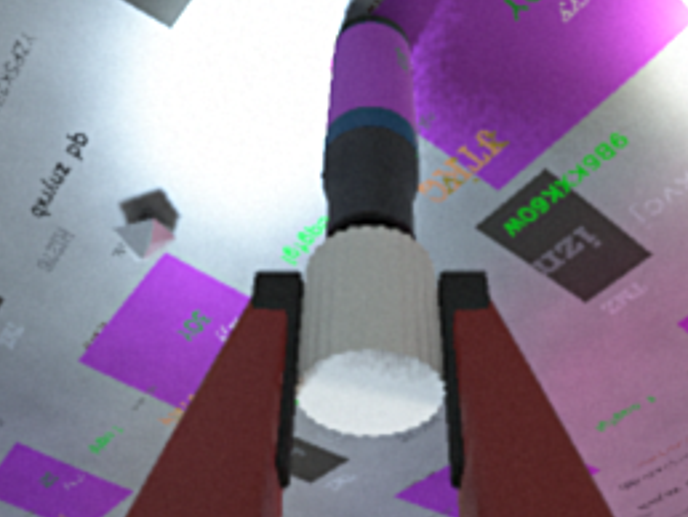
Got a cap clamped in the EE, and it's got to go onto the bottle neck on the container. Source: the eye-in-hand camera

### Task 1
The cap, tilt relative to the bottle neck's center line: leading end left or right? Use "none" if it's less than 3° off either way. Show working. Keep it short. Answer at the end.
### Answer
Leading end at (370, 274)
20 mm back along its center line: (370, 370)
If it were straight, that would be at (370, 370)
The difference has a component of 0.4 px right
At about 6.79 px/mm, that's 0.4 / 6.79 = 0.1 mm
Its rear end leans asin(0.1 / 20) = 0° that way
Answer: none
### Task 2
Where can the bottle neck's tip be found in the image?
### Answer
(370, 246)
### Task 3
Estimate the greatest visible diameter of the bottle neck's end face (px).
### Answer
91
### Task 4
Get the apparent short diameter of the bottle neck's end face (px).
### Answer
66
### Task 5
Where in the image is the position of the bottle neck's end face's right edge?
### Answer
(415, 246)
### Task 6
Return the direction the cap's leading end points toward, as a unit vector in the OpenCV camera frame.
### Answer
[0.00, -0.68, 0.74]
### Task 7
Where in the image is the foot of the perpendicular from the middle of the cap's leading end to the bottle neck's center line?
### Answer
(370, 272)
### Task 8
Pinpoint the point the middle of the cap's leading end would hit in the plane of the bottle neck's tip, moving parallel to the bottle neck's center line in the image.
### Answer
(370, 248)
